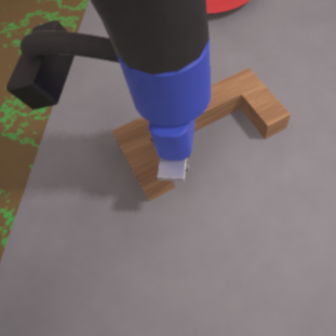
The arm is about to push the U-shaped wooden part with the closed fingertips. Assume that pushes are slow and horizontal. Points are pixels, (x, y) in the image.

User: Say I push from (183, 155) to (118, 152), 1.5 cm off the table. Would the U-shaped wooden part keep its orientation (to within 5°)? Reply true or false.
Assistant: false
